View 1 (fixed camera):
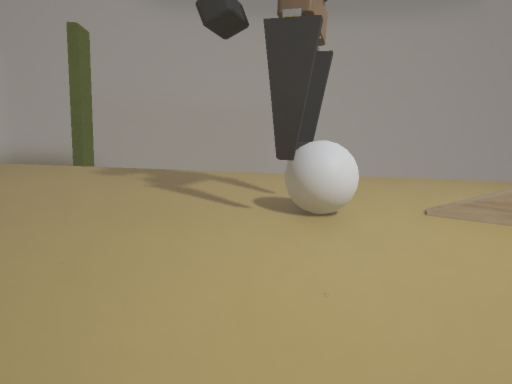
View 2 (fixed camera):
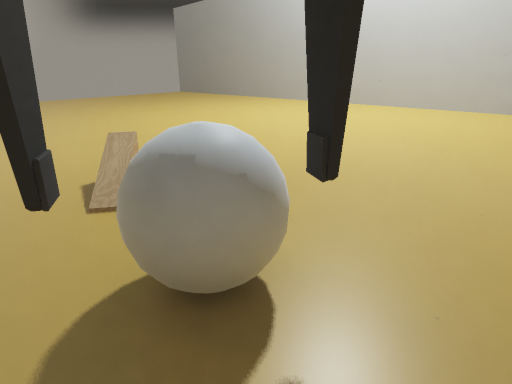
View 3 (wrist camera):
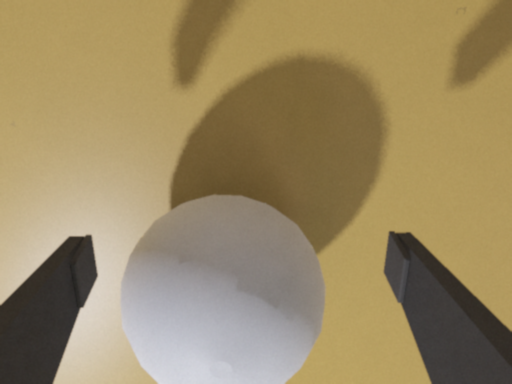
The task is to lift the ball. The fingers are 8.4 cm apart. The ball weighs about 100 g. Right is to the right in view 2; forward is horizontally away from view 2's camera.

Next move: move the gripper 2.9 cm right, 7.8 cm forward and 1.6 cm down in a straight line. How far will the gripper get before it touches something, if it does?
About 2.8 cm
